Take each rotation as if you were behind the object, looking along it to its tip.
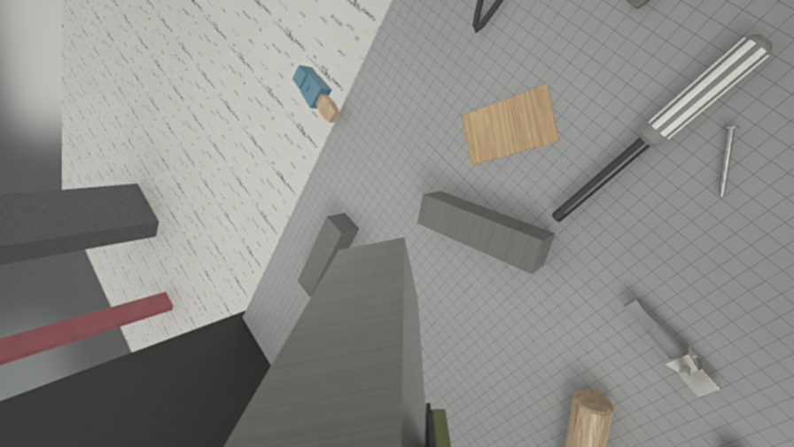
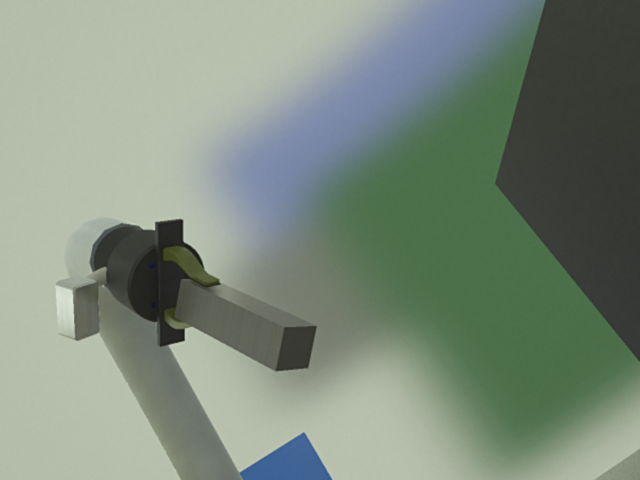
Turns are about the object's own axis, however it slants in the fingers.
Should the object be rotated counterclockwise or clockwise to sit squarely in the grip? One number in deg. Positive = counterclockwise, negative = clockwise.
-12
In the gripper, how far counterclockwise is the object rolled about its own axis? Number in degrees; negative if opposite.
12
